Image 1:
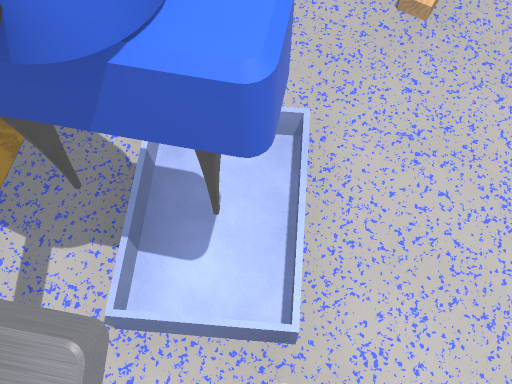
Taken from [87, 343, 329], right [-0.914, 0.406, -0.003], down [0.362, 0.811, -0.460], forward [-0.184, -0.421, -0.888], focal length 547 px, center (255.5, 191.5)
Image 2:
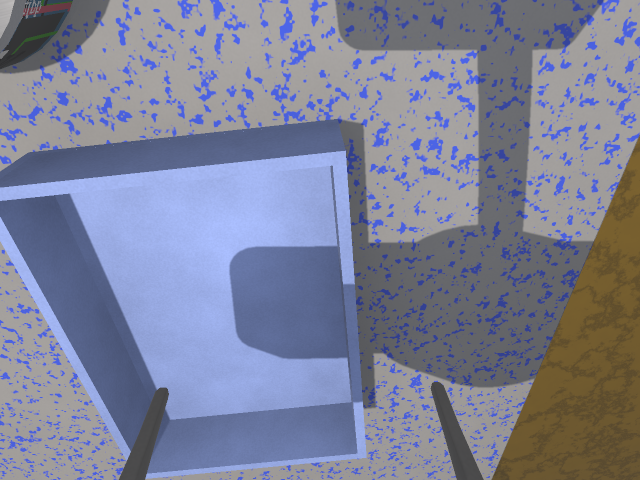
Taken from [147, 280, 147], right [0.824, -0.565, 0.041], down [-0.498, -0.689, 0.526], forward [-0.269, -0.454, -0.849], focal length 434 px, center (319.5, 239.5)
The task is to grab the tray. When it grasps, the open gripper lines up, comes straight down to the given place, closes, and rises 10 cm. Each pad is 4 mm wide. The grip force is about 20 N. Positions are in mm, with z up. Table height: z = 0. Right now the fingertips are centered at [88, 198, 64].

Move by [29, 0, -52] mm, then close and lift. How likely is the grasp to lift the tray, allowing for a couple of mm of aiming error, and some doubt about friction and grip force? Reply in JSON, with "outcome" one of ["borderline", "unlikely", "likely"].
{"outcome": "likely"}

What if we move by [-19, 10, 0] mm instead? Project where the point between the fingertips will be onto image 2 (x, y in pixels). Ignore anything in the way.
[226, 396]

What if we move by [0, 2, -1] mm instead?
[297, 380]
